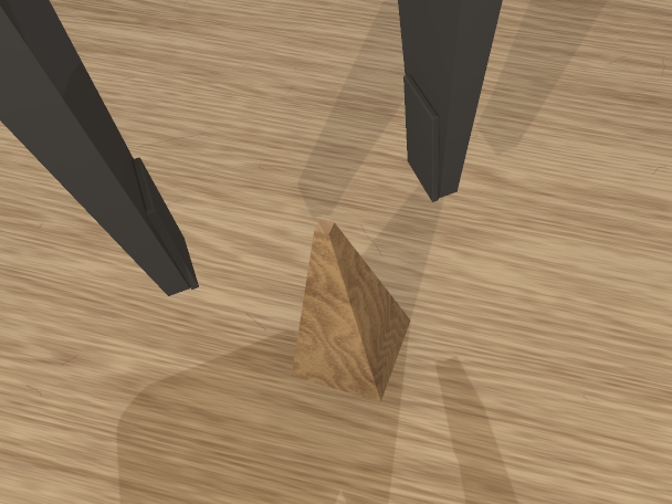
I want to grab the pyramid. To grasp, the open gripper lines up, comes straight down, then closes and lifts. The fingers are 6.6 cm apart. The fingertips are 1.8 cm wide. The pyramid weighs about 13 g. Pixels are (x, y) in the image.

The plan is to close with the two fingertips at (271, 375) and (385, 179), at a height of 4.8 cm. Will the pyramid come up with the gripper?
Yes
